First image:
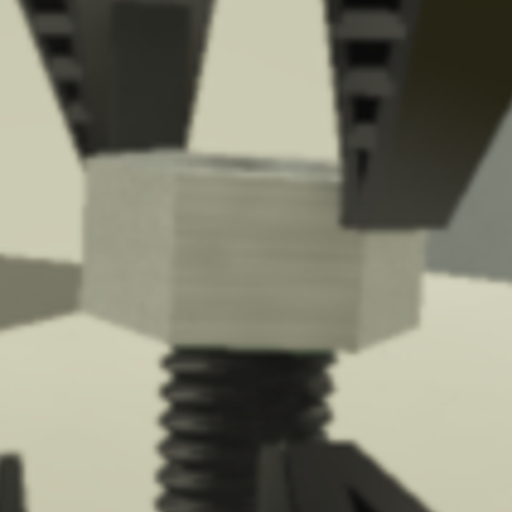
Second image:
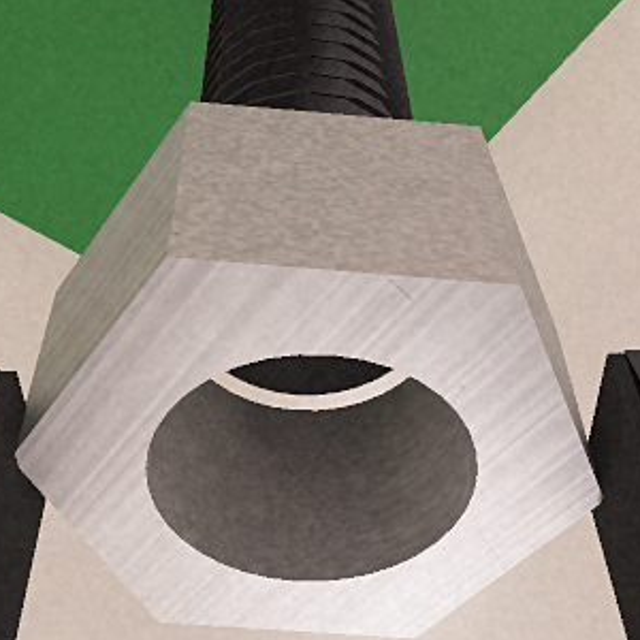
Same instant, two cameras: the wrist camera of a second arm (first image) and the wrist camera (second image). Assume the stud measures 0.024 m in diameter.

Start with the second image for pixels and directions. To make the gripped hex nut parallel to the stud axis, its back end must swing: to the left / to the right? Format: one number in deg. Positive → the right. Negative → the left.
1

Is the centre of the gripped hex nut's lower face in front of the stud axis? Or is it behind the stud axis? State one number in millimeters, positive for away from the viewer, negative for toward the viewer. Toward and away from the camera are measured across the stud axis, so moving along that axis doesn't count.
0.2
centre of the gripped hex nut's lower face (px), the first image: (251, 320)
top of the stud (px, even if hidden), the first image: (250, 323)
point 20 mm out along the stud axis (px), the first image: (256, 170)
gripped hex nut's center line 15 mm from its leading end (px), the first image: (257, 206)
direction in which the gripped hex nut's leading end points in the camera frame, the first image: [-0.03, 0.96, 0.29]
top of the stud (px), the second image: (309, 305)
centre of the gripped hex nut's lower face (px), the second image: (309, 309)
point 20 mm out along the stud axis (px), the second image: (314, 470)
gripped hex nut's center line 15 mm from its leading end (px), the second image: (310, 428)
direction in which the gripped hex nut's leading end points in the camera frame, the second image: [0.02, -0.68, 0.74]
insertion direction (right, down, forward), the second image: [0.01, -0.68, 0.74]
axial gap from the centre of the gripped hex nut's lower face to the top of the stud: 0.4 mm
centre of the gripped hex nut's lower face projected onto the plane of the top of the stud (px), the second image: (309, 306)
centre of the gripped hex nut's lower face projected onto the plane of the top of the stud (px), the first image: (251, 323)
